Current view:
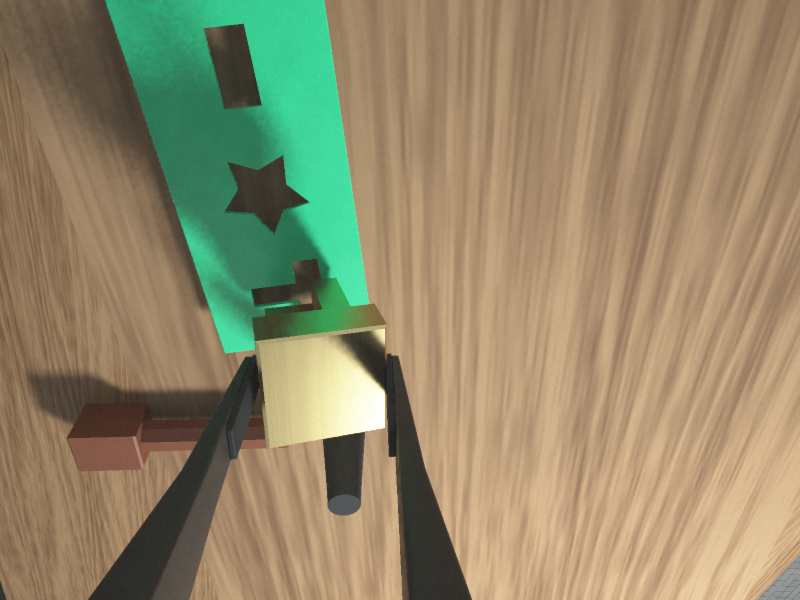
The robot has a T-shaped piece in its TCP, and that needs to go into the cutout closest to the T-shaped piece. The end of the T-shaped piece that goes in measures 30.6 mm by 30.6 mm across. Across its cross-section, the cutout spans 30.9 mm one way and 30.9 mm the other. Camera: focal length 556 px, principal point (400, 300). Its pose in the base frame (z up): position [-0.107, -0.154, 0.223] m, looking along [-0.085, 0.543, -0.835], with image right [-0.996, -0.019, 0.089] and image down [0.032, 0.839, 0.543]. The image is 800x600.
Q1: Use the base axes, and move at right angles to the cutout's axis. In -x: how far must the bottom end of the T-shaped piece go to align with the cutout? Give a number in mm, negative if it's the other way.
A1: -6
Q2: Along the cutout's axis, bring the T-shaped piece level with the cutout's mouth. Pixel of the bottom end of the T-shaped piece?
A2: (302, 303)
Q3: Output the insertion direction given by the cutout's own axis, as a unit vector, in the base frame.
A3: [0.00, 0.00, -1.00]
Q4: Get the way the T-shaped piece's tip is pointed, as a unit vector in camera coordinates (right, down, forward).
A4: [-0.29, -0.42, 0.86]
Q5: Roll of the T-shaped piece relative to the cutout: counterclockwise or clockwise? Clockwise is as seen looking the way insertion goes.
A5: clockwise
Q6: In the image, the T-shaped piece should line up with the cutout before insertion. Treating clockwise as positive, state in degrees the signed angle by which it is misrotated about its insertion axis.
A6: +8°
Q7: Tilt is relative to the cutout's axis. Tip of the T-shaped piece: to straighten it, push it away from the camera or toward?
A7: Toward
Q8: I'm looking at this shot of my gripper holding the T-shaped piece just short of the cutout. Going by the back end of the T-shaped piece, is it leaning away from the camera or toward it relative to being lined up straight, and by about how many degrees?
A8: Toward the camera, 9°
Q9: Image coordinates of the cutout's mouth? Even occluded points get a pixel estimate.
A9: (287, 294)
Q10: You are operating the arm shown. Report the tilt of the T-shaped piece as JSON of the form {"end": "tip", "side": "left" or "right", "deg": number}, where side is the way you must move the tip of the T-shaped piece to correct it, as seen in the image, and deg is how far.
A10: {"end": "tip", "side": "right", "deg": 10}
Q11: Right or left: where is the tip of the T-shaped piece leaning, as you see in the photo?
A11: left
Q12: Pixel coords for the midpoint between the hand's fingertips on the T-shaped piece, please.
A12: (323, 367)
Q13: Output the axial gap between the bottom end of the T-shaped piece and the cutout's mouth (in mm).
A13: 7 mm
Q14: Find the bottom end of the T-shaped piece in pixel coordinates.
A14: (301, 312)
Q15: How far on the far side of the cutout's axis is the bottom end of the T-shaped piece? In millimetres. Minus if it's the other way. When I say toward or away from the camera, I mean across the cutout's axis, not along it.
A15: +4
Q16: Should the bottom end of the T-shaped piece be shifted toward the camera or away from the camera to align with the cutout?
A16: toward
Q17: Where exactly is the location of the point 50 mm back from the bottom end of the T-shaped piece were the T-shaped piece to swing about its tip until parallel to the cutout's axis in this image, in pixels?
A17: (293, 392)
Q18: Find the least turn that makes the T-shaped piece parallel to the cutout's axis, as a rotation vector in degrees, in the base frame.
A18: [-7, 12, 0]
